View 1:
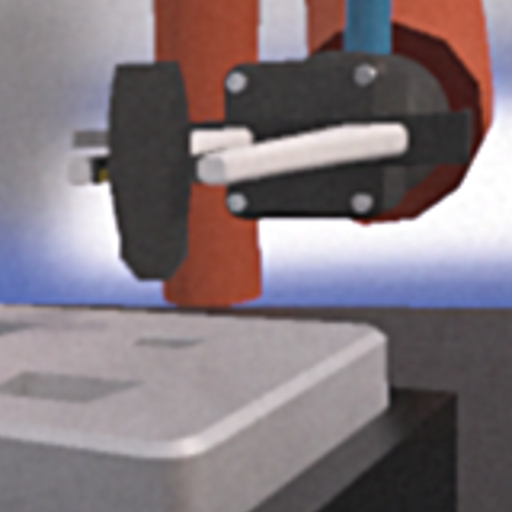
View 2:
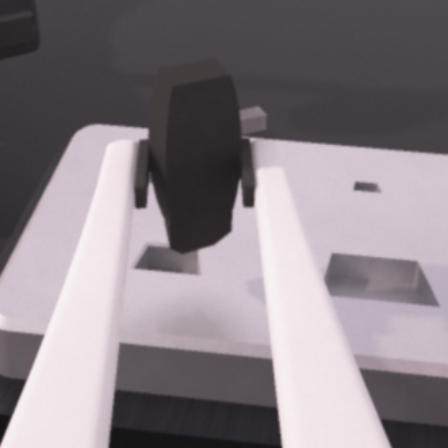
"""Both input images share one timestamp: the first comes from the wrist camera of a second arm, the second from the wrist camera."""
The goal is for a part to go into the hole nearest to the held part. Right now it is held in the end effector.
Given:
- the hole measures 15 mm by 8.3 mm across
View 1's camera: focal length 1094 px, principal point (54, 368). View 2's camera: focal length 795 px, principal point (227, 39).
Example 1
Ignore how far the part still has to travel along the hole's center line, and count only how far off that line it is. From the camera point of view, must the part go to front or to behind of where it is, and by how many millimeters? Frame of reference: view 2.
To behind, 7.8 mm
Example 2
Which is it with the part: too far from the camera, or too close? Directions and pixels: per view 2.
Too close to the camera, 7.8 mm.
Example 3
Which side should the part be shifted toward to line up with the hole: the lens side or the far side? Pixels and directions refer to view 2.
the far side
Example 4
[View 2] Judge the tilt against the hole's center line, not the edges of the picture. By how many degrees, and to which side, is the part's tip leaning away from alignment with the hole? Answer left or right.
2 degrees, right
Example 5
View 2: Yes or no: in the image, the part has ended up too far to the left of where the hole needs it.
No
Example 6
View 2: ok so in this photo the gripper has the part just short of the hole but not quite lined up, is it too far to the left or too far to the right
too far to the right
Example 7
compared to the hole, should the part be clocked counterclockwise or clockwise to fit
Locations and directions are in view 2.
clockwise
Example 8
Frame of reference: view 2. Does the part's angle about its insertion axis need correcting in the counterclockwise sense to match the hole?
No.
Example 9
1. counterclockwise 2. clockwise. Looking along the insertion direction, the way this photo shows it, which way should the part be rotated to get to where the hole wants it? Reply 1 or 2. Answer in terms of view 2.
2
